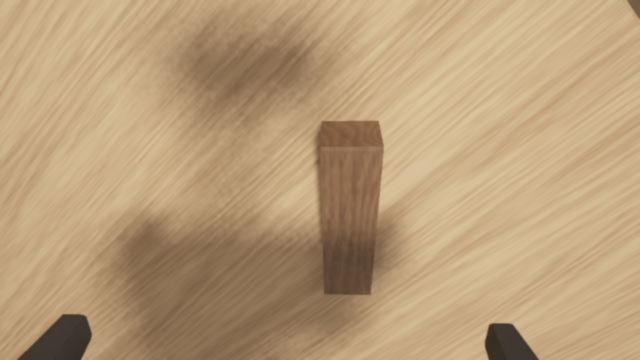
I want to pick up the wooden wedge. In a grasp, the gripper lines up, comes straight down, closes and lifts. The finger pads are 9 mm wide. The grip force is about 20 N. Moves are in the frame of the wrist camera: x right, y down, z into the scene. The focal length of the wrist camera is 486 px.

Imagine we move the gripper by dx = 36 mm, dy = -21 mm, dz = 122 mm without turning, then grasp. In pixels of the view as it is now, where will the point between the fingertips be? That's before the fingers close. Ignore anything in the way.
(373, 215)

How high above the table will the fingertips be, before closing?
12 mm

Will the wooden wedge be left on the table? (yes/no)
no
